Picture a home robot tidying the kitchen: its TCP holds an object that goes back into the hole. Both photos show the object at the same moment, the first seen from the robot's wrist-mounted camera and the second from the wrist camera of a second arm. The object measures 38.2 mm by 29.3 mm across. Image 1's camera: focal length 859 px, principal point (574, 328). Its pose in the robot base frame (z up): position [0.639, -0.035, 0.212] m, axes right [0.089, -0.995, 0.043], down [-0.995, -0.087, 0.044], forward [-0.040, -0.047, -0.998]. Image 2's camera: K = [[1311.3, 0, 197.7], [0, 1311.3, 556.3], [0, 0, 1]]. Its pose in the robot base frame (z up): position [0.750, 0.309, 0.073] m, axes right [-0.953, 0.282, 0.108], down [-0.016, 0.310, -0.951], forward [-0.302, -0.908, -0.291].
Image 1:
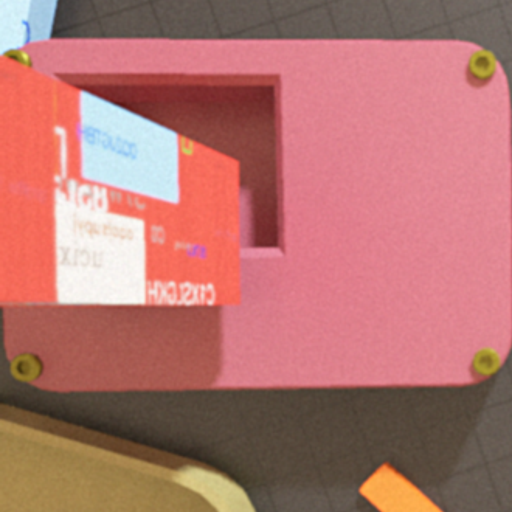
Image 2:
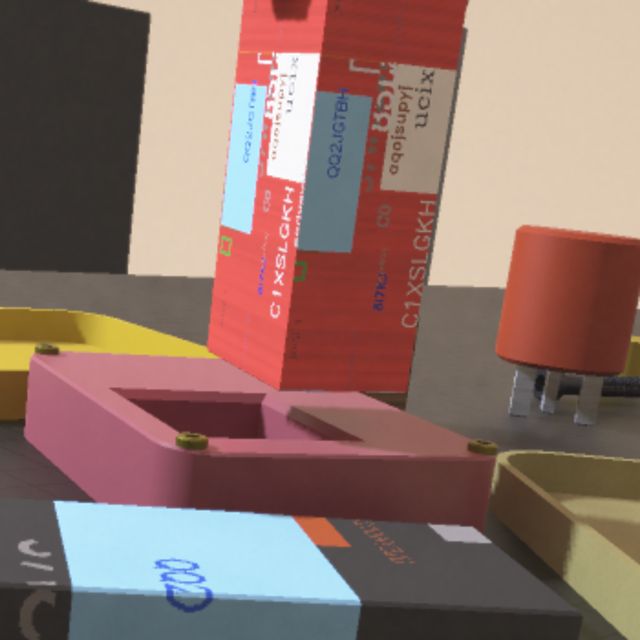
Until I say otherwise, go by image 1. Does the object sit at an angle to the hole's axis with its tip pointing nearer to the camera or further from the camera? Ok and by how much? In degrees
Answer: nearer, 2°
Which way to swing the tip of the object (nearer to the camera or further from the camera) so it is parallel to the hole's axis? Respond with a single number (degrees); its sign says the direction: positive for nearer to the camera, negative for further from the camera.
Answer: -2
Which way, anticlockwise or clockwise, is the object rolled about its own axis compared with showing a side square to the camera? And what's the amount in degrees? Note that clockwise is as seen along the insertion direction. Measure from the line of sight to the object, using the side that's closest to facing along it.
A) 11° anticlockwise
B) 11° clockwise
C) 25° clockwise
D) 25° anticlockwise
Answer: A
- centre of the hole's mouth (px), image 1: (169, 165)
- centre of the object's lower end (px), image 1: (146, 234)
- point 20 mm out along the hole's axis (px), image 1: (125, 150)
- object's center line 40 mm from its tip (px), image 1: (22, 211)
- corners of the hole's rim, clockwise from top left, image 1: (61, 82), (271, 82), (275, 247), (67, 249)
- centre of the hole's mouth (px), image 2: (230, 413)
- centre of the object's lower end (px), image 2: (302, 371)
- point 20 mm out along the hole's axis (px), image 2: (241, 319)
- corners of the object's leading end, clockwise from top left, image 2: (206, 351), (322, 354), (406, 393), (279, 391)
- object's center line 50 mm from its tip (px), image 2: (334, 129)
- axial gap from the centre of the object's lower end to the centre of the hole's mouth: 9.8 mm
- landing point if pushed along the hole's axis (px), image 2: (296, 416)
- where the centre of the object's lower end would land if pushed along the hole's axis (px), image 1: (167, 237)
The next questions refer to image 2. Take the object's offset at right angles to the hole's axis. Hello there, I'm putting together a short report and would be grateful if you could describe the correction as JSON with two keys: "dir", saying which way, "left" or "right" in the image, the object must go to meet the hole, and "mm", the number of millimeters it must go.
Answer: {"dir": "left", "mm": 14.2}
